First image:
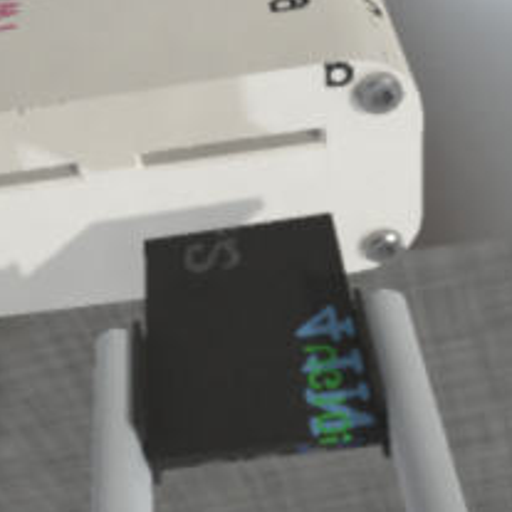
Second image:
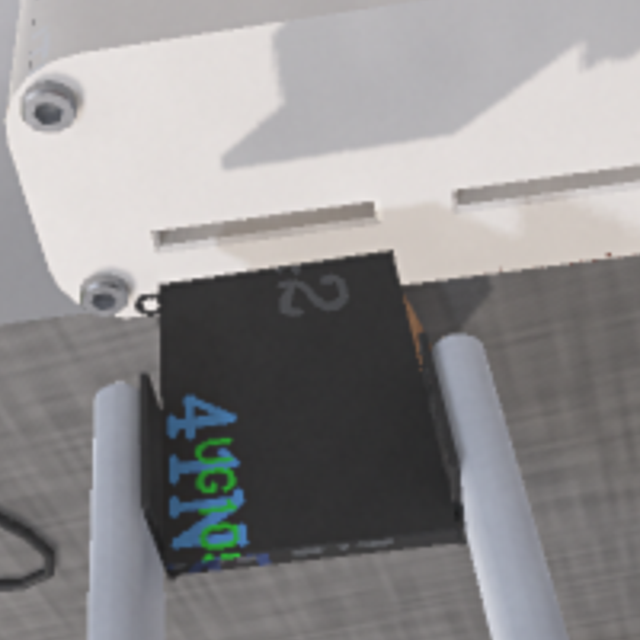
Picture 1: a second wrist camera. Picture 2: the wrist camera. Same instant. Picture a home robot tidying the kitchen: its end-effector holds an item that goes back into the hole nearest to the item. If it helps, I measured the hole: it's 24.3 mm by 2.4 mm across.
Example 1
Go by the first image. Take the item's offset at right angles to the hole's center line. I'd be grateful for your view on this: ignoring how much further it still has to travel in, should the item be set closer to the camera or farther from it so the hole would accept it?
closer
